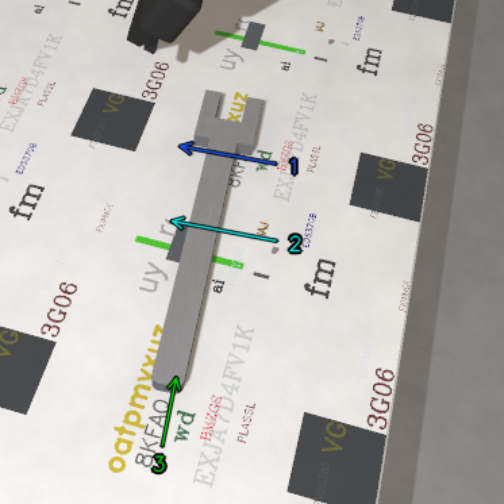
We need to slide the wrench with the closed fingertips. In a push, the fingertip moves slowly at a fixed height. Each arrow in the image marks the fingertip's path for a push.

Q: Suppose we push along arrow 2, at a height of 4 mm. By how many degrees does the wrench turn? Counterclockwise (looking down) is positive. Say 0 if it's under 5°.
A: -17
